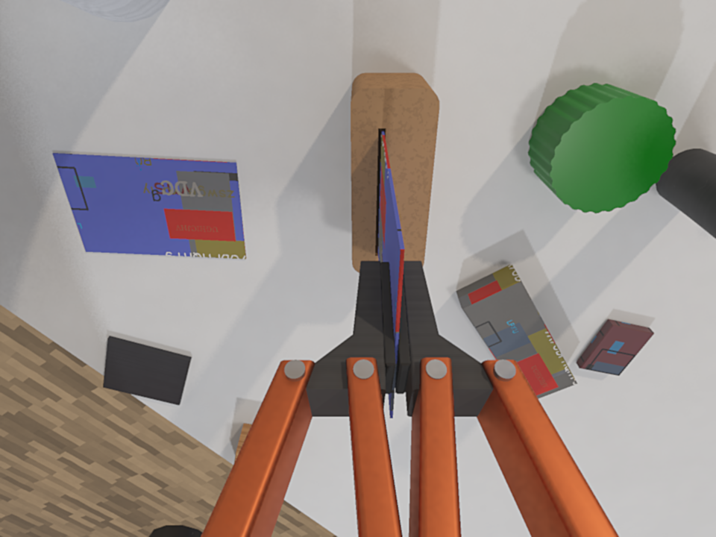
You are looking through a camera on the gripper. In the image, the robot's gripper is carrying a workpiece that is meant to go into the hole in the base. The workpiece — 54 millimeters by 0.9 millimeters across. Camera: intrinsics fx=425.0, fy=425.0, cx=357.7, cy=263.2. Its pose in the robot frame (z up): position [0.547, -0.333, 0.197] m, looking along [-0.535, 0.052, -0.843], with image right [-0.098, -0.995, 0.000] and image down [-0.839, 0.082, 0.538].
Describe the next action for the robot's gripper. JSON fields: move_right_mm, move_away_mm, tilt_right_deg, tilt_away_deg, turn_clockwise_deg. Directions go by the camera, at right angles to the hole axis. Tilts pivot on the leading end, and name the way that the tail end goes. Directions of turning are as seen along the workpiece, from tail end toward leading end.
{"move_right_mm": -0.3, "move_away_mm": -0.1, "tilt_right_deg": 0, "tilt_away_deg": 0, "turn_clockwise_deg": 0}
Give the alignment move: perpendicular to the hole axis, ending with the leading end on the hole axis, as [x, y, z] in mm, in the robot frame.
[0.1, 0.3, 0.0]
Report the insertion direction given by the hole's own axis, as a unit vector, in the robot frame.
[0.00, 0.00, -1.00]
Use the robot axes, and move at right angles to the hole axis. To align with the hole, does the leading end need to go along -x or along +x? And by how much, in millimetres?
0 mm
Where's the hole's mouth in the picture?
(380,197)
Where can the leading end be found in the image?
(380,198)
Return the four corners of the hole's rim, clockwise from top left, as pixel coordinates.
(378,128), (385,128), (381,255), (375,255)
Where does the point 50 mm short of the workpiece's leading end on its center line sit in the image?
(387,264)
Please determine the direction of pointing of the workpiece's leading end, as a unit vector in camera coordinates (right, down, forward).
[0.00, -0.54, 0.84]
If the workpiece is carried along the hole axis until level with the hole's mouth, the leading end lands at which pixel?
(380,197)
